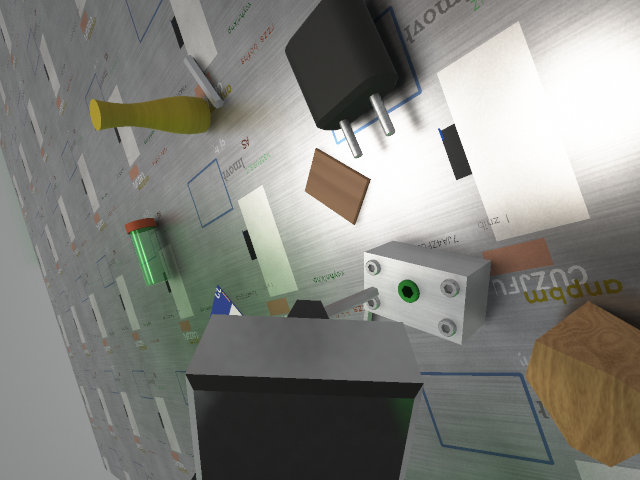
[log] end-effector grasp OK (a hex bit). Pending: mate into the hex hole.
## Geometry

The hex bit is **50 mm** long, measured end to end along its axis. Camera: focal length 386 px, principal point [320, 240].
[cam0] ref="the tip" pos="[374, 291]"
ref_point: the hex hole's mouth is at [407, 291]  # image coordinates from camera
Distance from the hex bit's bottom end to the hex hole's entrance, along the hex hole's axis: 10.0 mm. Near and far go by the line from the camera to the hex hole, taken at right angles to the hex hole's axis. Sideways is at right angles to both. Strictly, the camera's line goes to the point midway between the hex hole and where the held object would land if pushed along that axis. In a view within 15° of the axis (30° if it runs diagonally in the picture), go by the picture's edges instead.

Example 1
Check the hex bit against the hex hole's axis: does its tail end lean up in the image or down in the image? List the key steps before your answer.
Tip at [374, 291]
20 mm back along its center line: [341, 306]
If it were straight, that would be at [341, 309]
The difference has a component of 2.5 px up in the image
At about 2.87 px/mm, that's 2.5 / 2.87 = 0.9 mm
Its tail end leans asin(0.9 / 20) = 3° that way, so its tip points down in the image
=> Up

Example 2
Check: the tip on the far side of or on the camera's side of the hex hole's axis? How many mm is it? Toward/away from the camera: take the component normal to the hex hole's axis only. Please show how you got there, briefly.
Tip at [374, 291], hex hole at [407, 291]
Gap along the axis ≈ 10.0 mm
Pushed straight in, it lands at [389, 284]
Its miss has a component of 11.8 px away from the camera
Scale that way ≈ 1.96 px/mm
Offset = 11.8 / 1.96 = 6.0 mm
=> 6.0 mm to the far side
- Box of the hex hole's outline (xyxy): [401, 285, 413, 298]
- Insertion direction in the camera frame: [0.69, -0.22, 0.69]
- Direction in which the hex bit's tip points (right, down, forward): [0.69, -0.16, 0.71]
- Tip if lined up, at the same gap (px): [393, 300]
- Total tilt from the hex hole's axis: 3°
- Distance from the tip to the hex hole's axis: 8.6 mm
